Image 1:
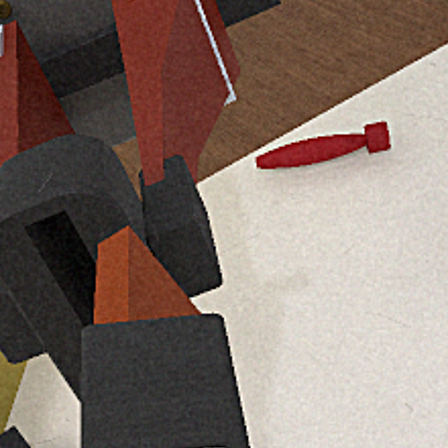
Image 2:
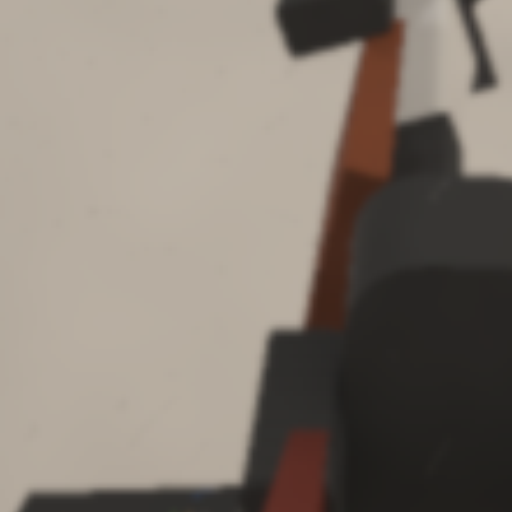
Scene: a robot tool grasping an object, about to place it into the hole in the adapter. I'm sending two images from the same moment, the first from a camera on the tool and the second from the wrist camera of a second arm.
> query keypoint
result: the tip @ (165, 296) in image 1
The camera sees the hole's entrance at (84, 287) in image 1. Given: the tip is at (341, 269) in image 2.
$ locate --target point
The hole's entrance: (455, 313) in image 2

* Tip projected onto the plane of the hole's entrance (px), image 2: (337, 316)
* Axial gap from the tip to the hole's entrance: 10.0 mm
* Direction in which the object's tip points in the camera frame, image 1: [-0.04, -0.59, 0.81]
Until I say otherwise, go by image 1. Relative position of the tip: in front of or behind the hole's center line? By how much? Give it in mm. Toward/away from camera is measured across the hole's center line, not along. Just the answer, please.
In front, 4.2 mm
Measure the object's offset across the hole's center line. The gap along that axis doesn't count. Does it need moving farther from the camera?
Yes.
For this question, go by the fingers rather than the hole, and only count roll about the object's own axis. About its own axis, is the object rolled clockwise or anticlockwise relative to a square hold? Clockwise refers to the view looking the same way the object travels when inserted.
Anticlockwise
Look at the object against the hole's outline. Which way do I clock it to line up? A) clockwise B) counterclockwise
A
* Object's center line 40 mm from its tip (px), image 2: (365, 112)
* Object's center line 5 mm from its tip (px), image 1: (166, 314)
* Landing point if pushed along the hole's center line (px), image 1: (161, 262)
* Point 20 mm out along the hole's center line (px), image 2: (452, 223)
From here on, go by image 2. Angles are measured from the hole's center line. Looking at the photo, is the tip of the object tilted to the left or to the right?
To the left.
